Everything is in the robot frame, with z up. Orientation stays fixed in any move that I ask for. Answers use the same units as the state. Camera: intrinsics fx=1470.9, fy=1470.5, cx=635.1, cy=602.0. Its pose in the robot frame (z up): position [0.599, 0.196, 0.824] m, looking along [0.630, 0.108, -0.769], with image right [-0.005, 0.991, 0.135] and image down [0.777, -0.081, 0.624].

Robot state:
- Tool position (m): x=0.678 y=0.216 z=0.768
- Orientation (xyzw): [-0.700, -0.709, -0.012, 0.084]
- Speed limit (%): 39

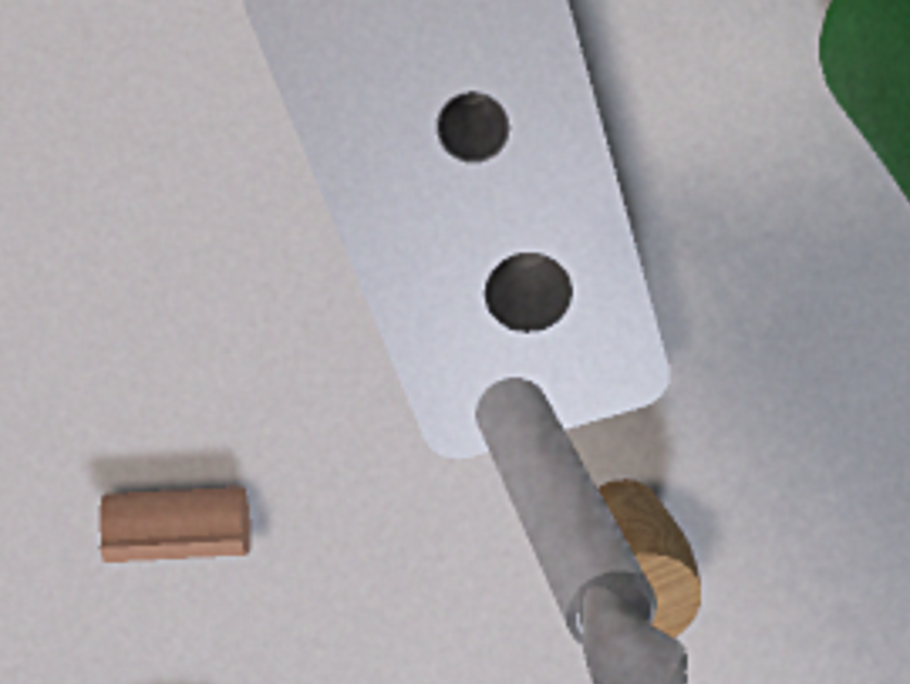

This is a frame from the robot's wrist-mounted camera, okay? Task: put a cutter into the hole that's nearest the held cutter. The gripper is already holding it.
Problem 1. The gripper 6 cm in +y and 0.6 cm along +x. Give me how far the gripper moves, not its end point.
x=0.006 y=0.060 z=0.000
